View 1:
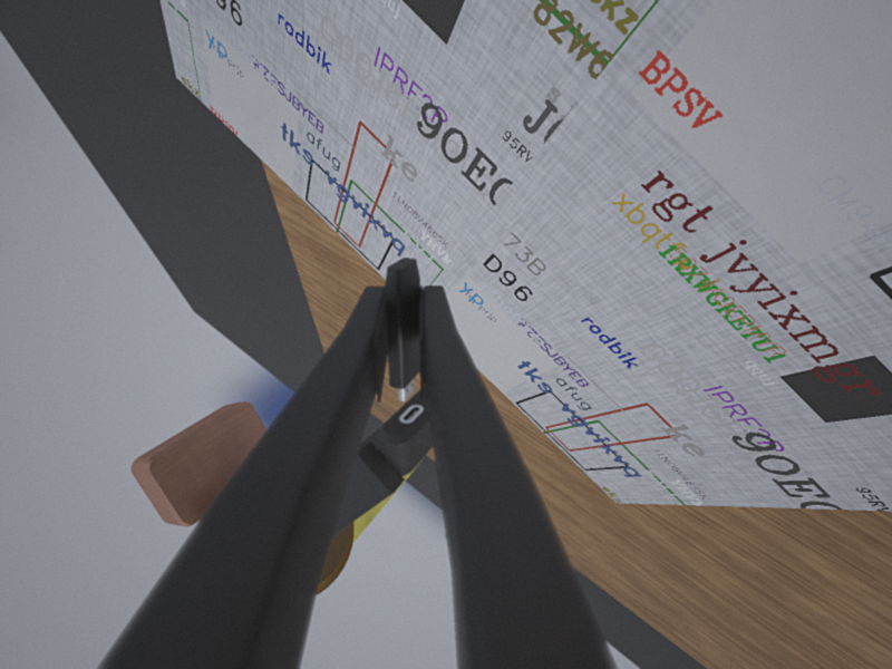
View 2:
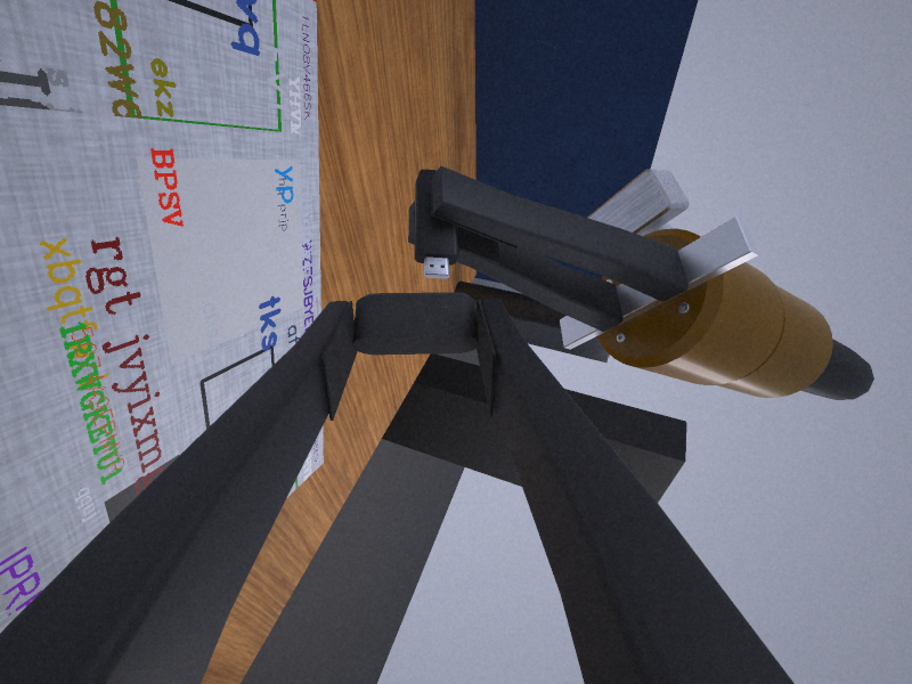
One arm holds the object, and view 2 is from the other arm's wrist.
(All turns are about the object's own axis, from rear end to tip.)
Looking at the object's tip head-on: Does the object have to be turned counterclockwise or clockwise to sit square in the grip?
Clockwise
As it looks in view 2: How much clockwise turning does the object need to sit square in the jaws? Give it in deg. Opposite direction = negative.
+24
